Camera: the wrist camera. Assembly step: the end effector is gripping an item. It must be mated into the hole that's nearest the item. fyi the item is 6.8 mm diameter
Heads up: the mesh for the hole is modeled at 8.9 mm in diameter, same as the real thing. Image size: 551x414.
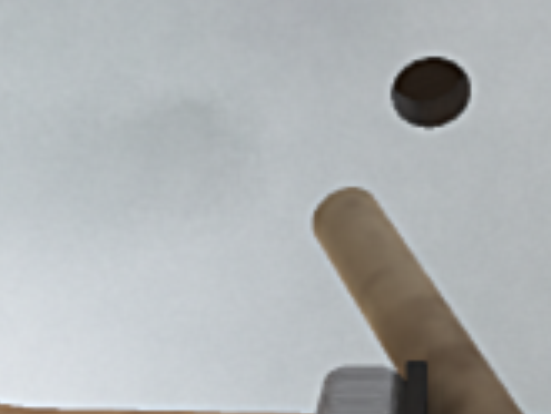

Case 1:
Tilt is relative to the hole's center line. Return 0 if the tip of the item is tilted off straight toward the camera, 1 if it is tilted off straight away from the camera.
0

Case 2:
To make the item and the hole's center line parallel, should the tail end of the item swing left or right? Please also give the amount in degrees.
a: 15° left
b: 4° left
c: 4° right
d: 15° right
a

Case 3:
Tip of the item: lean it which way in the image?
Right

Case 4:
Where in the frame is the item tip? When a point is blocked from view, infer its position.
[343, 215]

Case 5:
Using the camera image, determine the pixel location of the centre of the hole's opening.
[431, 92]

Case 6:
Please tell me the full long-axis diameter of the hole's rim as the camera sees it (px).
81 px

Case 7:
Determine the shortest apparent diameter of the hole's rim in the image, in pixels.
70 px

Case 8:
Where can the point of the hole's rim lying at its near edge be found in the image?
[425, 57]

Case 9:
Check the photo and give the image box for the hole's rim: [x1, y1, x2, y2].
[390, 56, 471, 127]

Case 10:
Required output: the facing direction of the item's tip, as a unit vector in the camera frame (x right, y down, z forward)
[-0.41, -0.43, 0.81]

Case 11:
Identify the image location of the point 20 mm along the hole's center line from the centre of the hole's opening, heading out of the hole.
[454, 187]

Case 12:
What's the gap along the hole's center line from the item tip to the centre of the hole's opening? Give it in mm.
22.9 mm

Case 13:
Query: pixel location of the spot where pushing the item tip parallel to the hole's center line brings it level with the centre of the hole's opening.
[329, 102]
